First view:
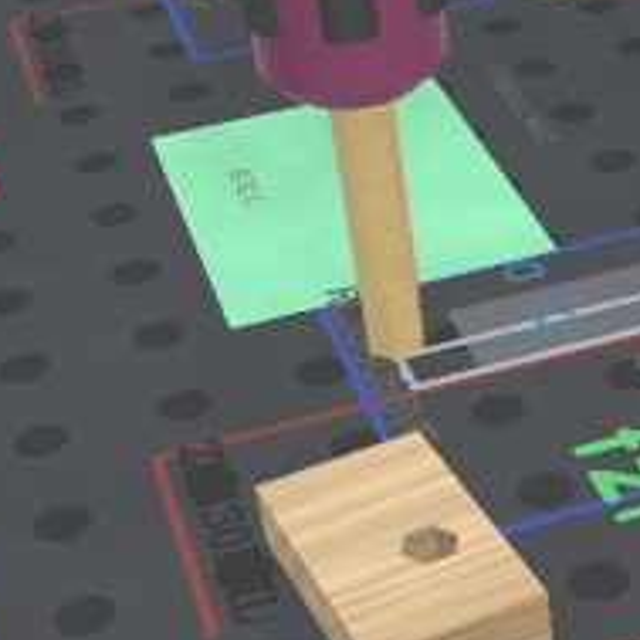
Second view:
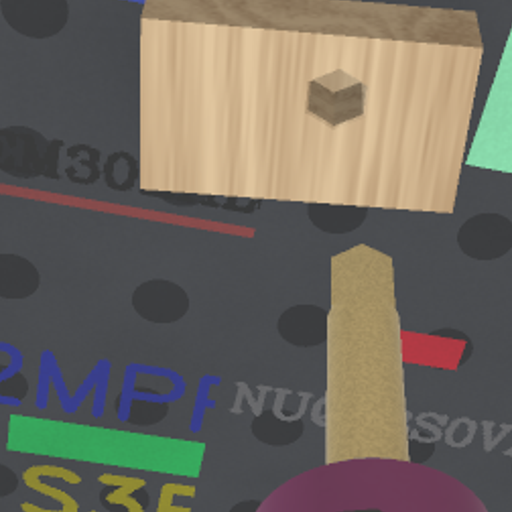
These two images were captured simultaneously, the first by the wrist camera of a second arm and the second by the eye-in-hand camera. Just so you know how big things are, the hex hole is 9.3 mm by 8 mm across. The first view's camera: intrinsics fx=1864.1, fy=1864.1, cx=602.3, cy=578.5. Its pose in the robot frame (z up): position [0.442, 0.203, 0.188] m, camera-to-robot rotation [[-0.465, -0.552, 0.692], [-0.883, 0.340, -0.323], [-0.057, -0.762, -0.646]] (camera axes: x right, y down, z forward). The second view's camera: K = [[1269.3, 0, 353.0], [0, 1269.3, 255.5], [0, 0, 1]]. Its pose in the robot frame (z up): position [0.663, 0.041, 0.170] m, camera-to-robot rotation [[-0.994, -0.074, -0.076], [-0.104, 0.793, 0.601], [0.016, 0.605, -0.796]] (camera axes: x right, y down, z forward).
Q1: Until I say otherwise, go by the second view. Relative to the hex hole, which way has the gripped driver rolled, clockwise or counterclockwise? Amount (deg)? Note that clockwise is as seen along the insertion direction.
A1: Counterclockwise, 5°

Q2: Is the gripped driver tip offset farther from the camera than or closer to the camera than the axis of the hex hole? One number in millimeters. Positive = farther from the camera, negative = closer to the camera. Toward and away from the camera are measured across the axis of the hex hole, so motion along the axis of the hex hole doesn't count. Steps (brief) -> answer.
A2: The second view: leading end at x=361, y=268, hex hole at x=337, y=99
The first view: leading end at x=397, y=346, hex hole at x=430, y=543
Let g be the gap along the axis, d the offset away from the second view's camera, and s the offset to the right in the second view
s ≈ 2.7 mm
In the second view it looks 20.3 mm out along the axis: 0.5 g + 0.86 d - 0.01 s = 20.3
In the first view it looks 27.4 mm out along the axis: 0.78 g - 0.27 d - 0.56 s = 27.4
Solving: g = 37.7 mm, d = 1.7 mm
So: +1.7

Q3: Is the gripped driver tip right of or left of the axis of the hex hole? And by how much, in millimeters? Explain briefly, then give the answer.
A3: Leading end at x=361, y=268, hex hole at x=337, y=99
Gap along the axis ≈ 37.5 mm
Pushed straight in, it lands at x=355, y=109
Its miss has a component of 18.5 px right
Scale that way ≈ 6.94 px/mm
Offset = 18.5 / 6.94 = 2.7 mm
So: Right, 2.7 mm

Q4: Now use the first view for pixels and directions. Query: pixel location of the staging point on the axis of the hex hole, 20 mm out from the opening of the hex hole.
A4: x=413, y=436

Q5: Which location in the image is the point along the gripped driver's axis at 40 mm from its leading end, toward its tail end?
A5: x=355, y=73

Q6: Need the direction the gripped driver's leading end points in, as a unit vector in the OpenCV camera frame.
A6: [0.06, 0.76, 0.65]

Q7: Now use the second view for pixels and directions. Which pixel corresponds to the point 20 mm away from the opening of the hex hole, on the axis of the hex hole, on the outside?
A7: x=338, y=177

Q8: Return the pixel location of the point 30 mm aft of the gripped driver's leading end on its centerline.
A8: x=367, y=449

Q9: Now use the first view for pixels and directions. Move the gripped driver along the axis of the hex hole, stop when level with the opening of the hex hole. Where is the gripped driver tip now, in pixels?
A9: x=429, y=556
